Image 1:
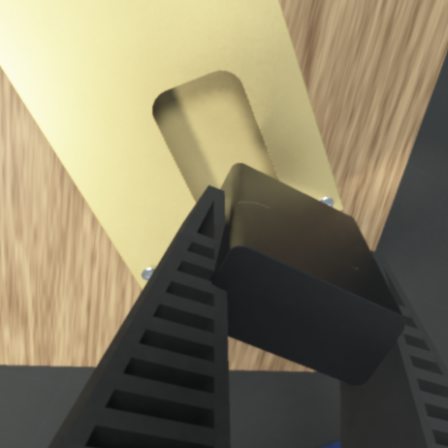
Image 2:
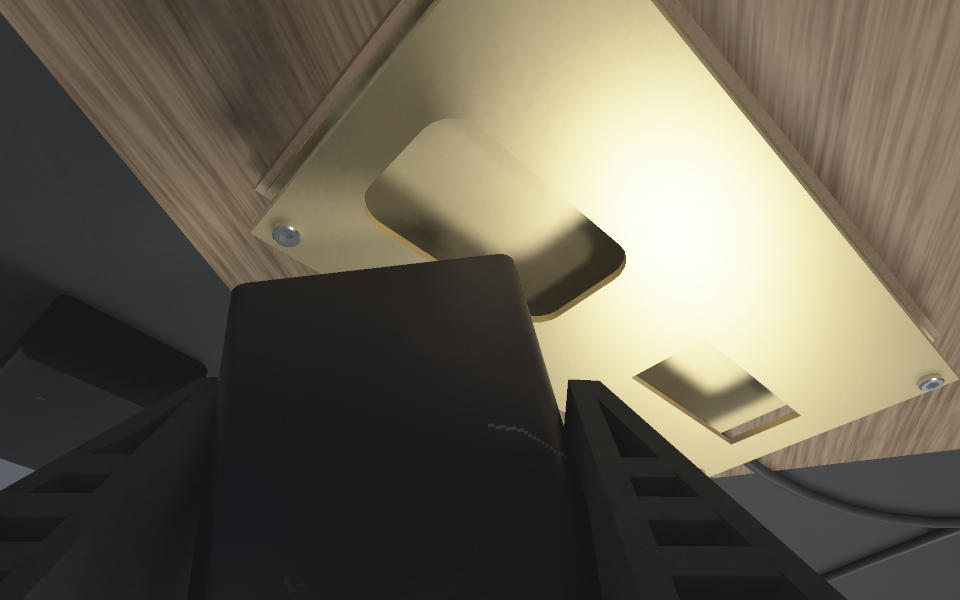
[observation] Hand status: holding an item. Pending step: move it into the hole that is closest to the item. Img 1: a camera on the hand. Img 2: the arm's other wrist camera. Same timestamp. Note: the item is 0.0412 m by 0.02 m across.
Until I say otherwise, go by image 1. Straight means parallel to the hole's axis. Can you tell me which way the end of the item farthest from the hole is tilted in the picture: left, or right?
Left
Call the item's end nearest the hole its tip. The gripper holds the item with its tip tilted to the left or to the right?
The tip is tilted to the right.
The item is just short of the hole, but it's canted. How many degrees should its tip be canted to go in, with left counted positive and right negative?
+5°
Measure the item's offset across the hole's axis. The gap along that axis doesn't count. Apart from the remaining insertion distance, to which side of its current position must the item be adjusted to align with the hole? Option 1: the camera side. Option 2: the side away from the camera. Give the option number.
1
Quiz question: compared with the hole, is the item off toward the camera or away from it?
Away from it
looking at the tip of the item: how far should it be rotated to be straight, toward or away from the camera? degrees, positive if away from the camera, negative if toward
-9°
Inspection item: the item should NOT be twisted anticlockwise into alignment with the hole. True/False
True
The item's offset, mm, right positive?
11.1 mm
